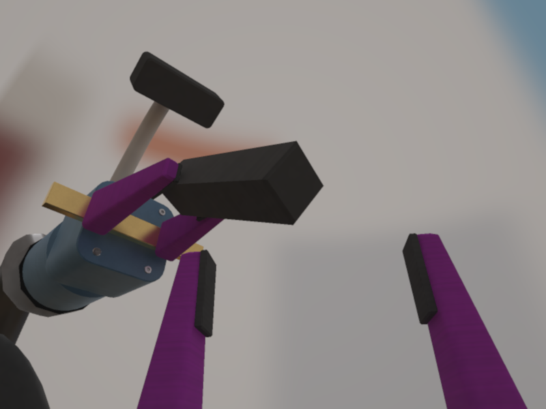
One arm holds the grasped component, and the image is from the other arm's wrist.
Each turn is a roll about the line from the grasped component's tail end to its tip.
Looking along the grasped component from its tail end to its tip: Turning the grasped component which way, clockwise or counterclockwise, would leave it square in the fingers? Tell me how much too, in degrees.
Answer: 22° clockwise
